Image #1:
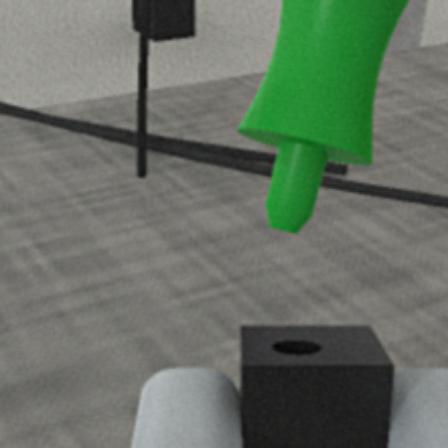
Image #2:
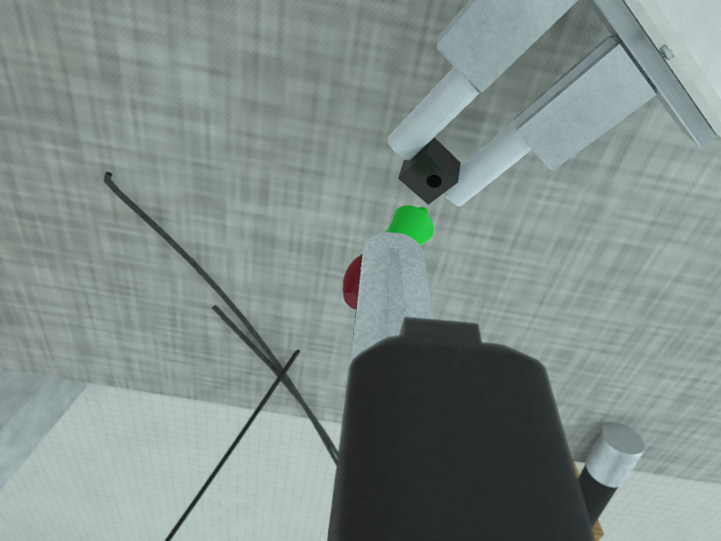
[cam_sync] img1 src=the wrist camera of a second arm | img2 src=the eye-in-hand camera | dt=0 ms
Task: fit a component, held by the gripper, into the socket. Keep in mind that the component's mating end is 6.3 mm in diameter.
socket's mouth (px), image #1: [296, 347]
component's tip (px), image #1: [283, 231]
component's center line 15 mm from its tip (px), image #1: [313, 113]
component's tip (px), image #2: [423, 210]
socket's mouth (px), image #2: [433, 181]
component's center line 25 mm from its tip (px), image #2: [396, 245]
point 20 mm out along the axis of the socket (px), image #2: [428, 210]
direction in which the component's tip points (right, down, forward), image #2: [0.49, -0.61, 0.62]
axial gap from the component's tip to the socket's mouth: 14.2 mm
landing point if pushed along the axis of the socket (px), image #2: [428, 190]
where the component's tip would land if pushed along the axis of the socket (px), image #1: [280, 336]
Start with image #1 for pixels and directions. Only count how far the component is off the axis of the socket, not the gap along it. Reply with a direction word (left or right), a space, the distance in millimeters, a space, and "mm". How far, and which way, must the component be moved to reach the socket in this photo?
right 2.2 mm
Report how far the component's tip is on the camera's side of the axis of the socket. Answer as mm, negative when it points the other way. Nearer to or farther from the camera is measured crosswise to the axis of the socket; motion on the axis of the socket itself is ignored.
-5.0
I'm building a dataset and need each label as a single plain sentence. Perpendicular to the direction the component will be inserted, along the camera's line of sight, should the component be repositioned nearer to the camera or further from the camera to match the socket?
It should be repositioned nearer to the camera.
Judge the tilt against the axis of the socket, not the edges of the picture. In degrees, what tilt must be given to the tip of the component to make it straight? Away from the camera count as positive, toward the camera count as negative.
+10.4°
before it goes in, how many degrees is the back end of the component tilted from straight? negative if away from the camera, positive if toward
-10.4°
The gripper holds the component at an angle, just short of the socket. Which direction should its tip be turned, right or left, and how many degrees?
Right, 13.0 degrees
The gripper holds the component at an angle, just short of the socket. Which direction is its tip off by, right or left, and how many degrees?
Left, 13.0 degrees
